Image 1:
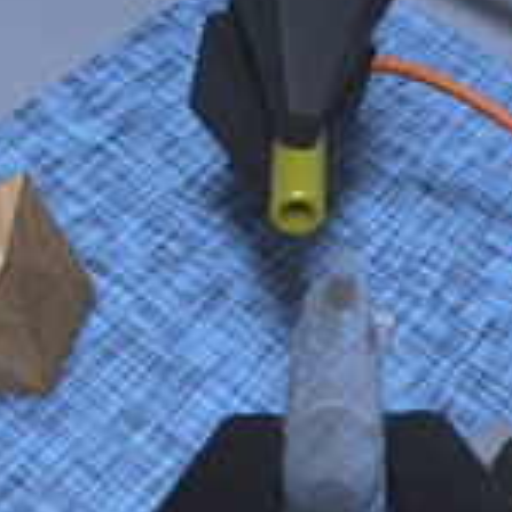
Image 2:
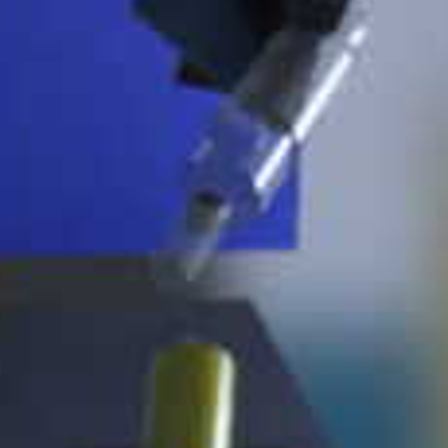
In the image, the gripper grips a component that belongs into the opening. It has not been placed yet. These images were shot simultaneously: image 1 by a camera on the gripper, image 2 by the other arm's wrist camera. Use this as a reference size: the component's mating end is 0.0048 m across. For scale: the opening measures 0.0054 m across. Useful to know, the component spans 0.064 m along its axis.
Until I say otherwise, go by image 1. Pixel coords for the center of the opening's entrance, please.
[297, 215]
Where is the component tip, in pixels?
[341, 262]
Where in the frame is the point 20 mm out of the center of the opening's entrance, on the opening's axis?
[294, 306]
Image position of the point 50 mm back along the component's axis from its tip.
[332, 435]
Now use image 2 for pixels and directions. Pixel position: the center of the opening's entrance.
[193, 364]
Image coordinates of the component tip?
[166, 275]
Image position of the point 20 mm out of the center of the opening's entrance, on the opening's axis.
[203, 231]
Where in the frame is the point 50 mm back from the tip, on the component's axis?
[313, 56]
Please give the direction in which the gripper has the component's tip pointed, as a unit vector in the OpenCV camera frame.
[-0.38, 0.55, -0.74]
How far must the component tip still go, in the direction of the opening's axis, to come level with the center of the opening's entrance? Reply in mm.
5.5 mm
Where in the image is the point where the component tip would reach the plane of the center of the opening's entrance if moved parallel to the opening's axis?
[162, 315]
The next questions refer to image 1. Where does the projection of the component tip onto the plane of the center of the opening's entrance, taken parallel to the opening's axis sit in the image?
[341, 238]
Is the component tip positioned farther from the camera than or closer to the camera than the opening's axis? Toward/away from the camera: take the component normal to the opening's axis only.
farther
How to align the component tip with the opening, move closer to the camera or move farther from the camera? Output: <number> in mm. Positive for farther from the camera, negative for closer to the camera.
-4.8
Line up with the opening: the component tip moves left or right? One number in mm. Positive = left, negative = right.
6.8
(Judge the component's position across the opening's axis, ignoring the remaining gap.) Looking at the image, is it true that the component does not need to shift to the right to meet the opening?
Yes
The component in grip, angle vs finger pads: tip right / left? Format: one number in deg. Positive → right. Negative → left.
2.1
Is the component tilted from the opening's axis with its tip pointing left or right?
right
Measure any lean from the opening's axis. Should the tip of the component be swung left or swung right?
It should be swung left.
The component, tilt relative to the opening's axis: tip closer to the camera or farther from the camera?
farther
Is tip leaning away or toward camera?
away
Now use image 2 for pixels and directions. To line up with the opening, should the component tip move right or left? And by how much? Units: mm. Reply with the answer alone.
right, 3.6 mm
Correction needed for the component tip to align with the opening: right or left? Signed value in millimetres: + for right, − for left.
3.6
